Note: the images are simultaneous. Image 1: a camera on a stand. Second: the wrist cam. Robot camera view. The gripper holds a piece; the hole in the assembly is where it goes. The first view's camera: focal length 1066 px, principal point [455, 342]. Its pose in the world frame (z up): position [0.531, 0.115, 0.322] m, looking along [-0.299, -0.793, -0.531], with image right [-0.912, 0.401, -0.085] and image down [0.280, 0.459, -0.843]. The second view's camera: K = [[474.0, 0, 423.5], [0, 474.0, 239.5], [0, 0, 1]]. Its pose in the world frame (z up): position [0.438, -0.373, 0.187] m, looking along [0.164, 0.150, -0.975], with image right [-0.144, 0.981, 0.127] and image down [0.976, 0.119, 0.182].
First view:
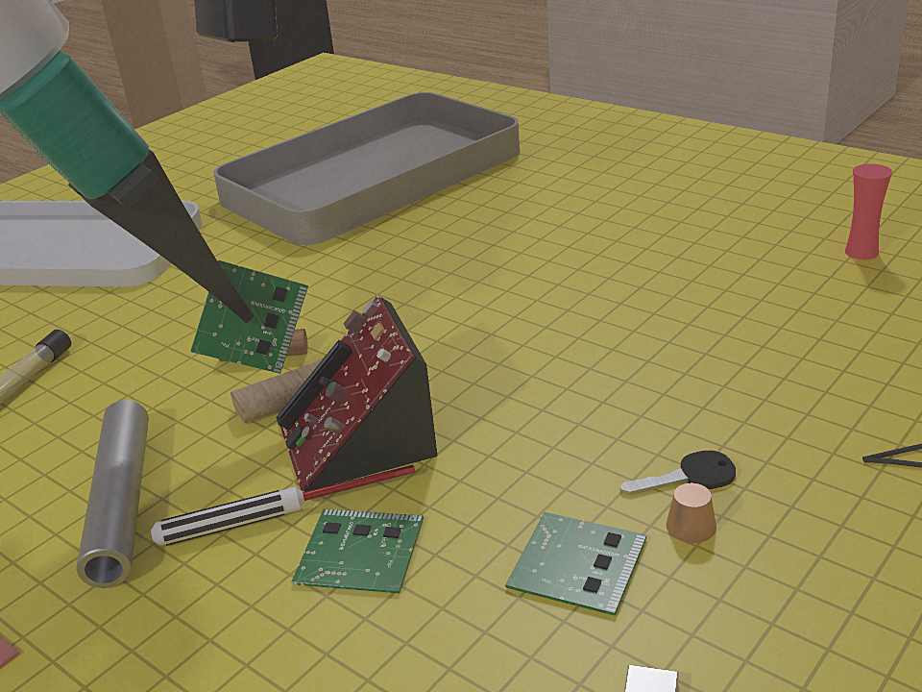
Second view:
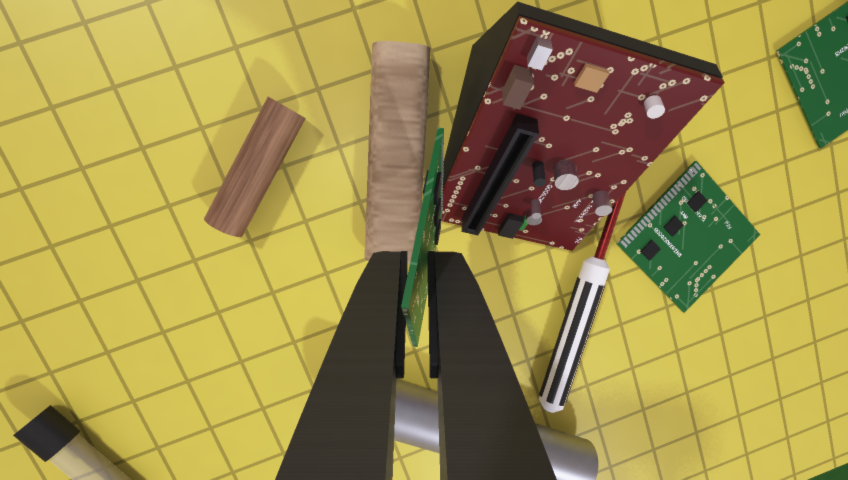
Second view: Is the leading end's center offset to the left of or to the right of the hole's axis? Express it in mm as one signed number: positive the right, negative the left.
-17
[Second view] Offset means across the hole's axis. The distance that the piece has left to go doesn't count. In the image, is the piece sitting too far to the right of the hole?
No
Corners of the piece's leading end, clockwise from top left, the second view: [437, 127], [444, 128], [442, 210], [438, 209]
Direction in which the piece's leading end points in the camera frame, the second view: [0.18, -0.91, 0.37]
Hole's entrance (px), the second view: [495, 188]
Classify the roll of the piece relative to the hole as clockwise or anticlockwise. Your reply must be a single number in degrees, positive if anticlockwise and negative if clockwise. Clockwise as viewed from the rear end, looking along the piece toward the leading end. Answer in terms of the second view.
15
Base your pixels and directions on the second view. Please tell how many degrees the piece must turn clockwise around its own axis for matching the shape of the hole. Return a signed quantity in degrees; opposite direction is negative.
15
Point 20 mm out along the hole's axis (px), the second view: [496, 235]
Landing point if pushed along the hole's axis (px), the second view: [442, 145]
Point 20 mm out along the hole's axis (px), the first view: [276, 364]
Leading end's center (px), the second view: [440, 175]
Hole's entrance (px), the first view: [308, 382]
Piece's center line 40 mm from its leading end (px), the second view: [415, 305]
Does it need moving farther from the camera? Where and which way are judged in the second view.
Yes.
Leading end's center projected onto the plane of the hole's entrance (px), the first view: [314, 341]
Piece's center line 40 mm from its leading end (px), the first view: [218, 309]
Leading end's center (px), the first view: [294, 329]
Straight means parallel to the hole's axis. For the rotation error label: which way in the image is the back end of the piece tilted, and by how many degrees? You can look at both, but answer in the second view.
Left, 7°
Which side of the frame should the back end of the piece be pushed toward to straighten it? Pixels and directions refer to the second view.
Right
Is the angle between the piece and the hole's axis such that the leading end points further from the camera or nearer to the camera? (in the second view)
Nearer
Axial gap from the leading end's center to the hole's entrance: 13 mm
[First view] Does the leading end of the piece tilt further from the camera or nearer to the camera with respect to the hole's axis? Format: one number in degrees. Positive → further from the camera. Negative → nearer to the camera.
-8
